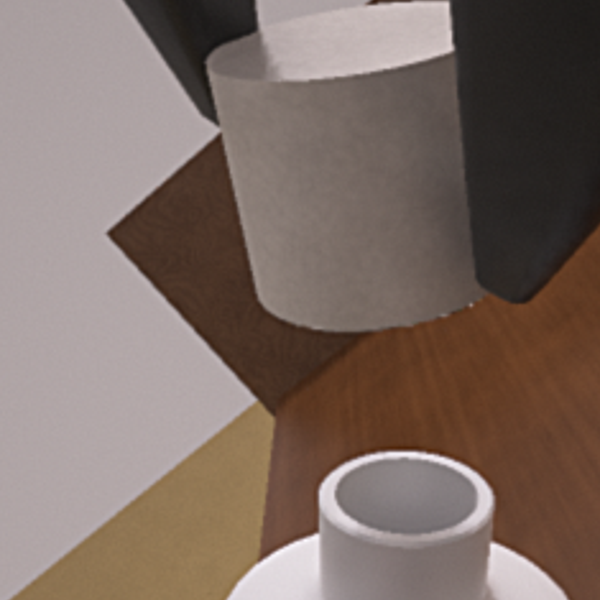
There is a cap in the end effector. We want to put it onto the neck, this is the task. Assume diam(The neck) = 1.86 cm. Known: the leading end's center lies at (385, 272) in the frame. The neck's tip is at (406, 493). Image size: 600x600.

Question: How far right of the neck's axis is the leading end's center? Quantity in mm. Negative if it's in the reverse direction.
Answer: -2.9
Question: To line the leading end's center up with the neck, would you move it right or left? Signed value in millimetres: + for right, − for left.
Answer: 2.9
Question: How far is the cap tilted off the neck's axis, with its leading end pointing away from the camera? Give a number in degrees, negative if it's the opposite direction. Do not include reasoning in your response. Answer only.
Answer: 4
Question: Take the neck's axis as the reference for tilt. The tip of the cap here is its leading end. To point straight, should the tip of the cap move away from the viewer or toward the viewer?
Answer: toward
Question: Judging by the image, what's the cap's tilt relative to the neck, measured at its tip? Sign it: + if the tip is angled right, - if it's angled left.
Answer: 9°
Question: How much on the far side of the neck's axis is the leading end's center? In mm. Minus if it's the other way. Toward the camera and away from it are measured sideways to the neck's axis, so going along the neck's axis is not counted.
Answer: -1.3
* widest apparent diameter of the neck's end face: 176 px
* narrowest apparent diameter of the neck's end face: 93 px
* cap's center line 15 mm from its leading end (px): (361, 107)
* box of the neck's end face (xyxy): [318, 450, 494, 544]
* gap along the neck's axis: 24.9 mm
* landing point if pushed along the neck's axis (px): (379, 499)
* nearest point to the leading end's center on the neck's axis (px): (416, 268)
